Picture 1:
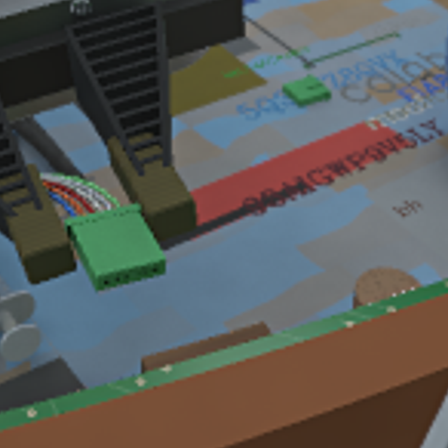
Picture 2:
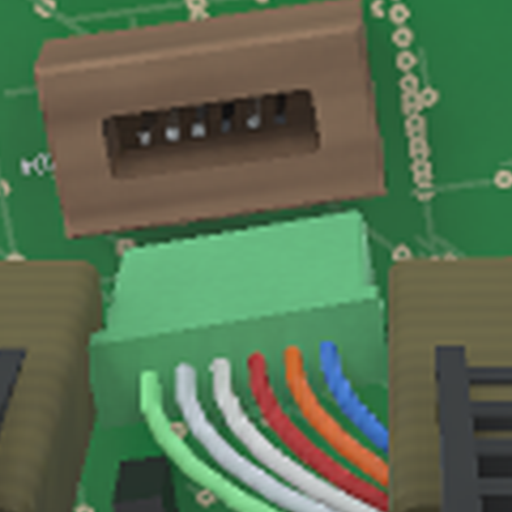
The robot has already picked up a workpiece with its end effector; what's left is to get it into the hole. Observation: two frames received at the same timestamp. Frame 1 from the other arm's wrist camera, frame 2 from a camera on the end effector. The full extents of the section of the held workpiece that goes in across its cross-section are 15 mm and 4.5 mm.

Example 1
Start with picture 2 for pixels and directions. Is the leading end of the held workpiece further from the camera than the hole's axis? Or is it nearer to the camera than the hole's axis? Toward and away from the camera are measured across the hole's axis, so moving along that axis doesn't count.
nearer

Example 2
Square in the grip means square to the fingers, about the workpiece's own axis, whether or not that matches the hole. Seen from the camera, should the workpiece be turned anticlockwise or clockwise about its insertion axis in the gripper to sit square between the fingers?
Clockwise

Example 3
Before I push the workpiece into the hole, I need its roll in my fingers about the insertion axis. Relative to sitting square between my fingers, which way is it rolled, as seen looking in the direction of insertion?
Counterclockwise

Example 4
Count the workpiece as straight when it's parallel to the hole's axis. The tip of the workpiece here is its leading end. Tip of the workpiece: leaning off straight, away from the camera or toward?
Away

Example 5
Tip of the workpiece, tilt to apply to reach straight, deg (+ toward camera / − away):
3°

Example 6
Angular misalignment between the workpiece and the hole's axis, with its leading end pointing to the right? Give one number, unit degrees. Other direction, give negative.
0

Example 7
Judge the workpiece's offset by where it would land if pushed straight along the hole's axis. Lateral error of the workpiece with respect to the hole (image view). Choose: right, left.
Right

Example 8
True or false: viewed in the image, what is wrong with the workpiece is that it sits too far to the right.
True
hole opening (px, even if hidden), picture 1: (201, 362)
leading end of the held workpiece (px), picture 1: (131, 275)
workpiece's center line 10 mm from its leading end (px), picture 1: (113, 242)
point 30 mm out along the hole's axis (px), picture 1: (141, 257)
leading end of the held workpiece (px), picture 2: (248, 262)
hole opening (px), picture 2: (211, 135)
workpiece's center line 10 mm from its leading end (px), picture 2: (242, 319)
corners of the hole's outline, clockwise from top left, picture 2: (99, 117), (311, 88), (321, 152), (112, 181)
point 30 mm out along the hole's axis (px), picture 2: (185, 294)
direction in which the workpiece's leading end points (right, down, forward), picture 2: [-0.02, -0.31, 0.95]
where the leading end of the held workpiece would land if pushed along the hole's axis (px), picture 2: (261, 130)
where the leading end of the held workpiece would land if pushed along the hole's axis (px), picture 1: (182, 369)

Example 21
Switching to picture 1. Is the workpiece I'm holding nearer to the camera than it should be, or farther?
It's nearer than it should be.

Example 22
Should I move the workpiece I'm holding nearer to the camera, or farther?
I should move it farther.
